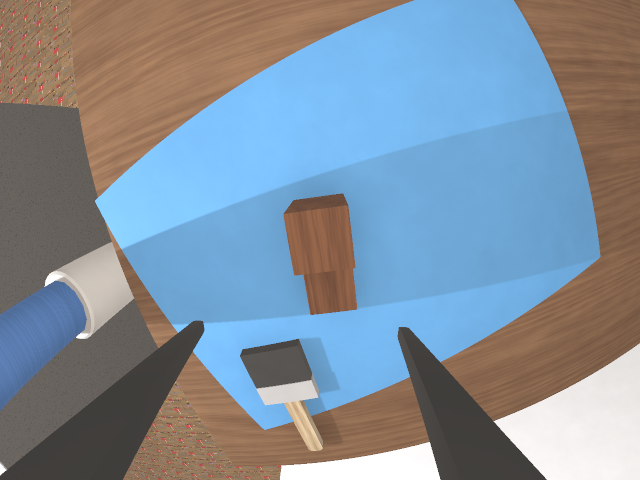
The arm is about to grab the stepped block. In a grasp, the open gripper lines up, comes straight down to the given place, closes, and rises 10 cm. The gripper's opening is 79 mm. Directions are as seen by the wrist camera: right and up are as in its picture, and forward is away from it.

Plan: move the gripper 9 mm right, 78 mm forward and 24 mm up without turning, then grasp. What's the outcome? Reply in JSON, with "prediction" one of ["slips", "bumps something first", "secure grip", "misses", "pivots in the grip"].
{"prediction": "misses"}
